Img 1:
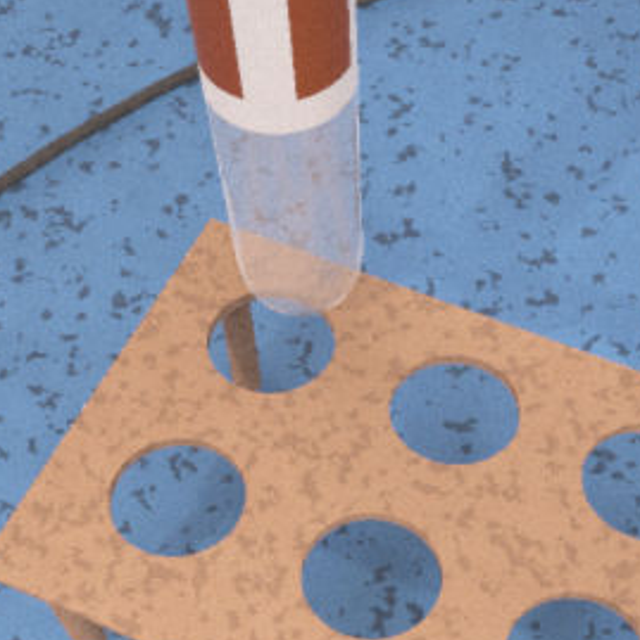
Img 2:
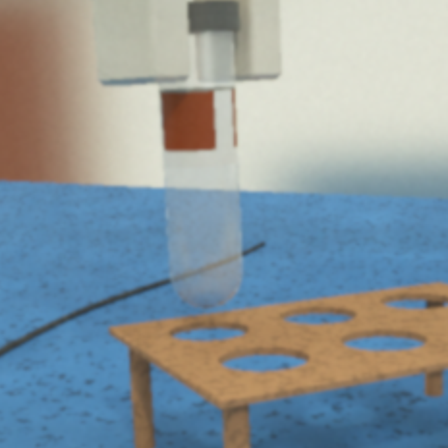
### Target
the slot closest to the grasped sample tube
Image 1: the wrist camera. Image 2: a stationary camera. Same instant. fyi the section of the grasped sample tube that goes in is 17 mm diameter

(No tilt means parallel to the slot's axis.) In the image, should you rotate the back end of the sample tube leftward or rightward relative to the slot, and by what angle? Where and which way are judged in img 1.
Rightward, 2°

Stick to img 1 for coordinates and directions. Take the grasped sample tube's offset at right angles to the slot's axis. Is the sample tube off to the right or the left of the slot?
It's off to the right.

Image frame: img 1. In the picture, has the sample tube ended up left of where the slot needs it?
No

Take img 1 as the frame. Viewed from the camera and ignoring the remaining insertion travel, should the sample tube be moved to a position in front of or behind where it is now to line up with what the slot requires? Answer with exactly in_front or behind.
in_front

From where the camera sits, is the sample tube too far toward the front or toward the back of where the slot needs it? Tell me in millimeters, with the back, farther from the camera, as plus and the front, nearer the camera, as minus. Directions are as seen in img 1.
+4.0 mm

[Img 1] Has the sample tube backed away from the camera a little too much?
Yes
